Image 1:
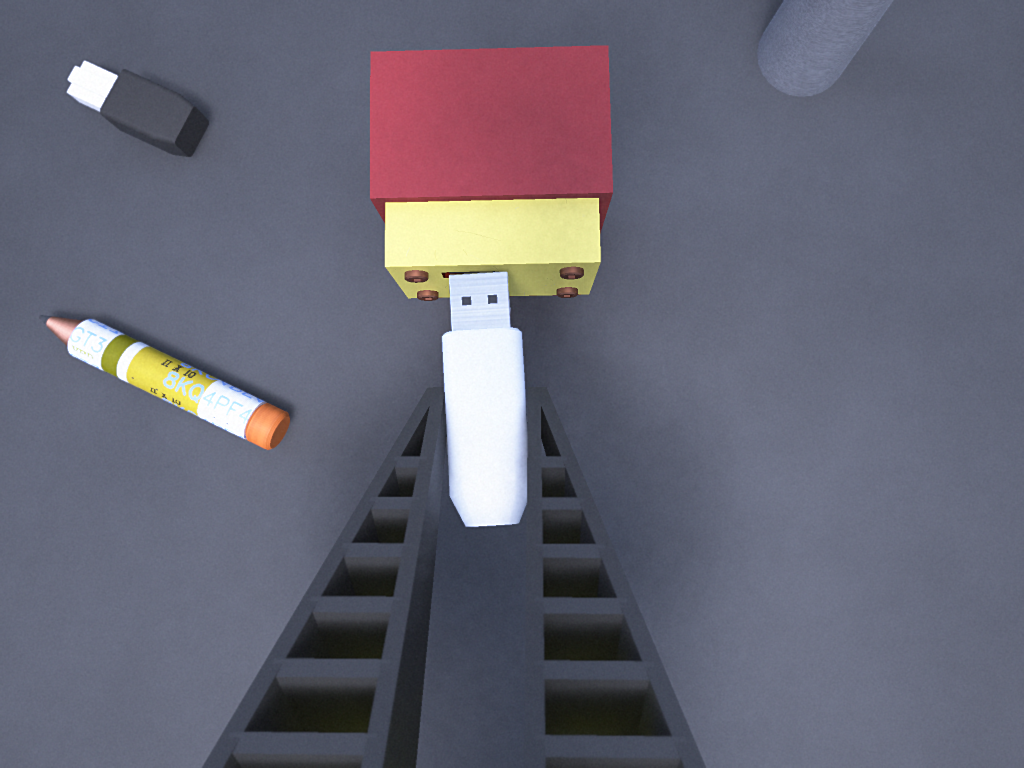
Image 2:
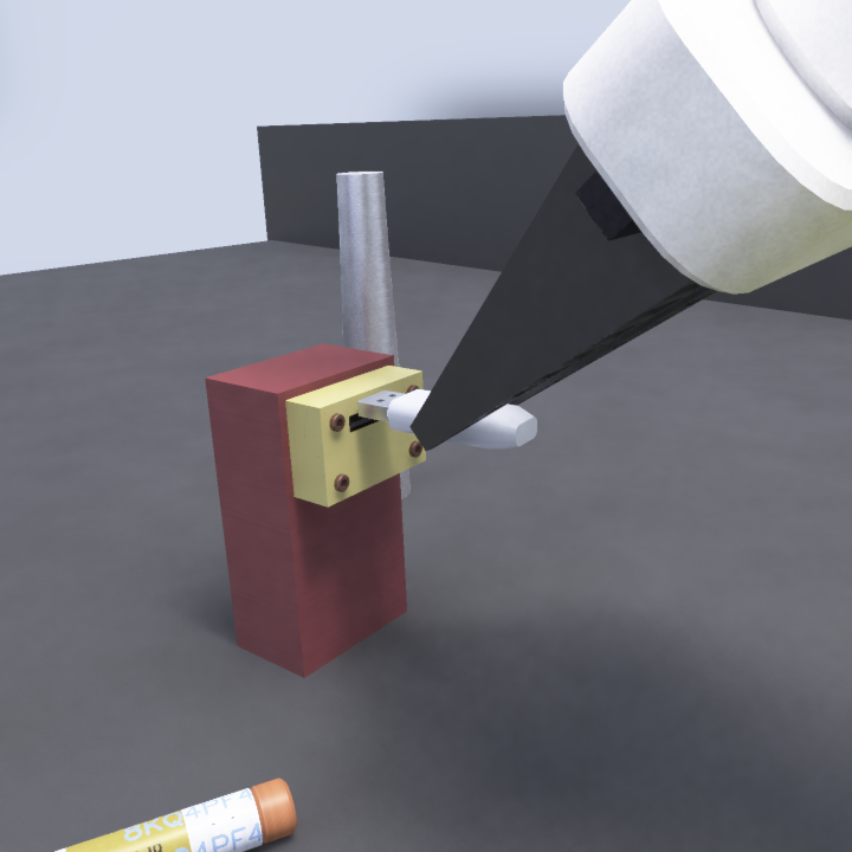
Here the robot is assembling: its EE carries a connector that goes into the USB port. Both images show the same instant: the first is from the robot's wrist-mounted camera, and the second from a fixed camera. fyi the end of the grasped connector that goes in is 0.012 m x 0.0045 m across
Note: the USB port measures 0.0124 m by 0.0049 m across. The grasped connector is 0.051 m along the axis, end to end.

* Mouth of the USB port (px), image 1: (471, 274)
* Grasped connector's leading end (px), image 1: (478, 275)
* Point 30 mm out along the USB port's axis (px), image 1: (472, 416)
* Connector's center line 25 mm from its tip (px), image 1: (485, 396)
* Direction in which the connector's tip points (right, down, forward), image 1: [-0.06, -0.99, 0.11]
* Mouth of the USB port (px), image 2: (364, 418)
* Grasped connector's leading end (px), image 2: (371, 402)
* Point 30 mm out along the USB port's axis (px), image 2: (448, 437)
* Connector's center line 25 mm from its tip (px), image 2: (443, 416)
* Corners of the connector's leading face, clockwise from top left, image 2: (356, 401), (384, 389), (385, 404), (358, 416)
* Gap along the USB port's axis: 1.3 mm
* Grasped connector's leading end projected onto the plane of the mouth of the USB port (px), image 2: (367, 402)
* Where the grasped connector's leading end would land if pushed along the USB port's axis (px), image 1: (478, 269)
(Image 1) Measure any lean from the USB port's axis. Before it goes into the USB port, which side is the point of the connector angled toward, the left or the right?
It's angled toward the left.
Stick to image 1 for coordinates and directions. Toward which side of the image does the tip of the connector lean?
Left
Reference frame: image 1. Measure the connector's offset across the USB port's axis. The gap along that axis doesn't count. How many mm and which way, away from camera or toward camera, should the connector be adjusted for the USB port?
4.5 mm away from the camera.
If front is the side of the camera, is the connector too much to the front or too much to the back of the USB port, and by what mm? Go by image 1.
Too much to the front, 4.5 mm.
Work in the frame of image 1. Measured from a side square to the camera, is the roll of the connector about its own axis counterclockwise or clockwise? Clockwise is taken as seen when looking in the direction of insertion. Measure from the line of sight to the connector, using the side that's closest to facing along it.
Counterclockwise
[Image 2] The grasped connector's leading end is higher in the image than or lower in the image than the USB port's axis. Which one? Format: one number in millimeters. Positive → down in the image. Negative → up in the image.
-4.8
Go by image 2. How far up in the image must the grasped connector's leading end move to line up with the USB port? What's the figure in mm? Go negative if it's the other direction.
-4.8
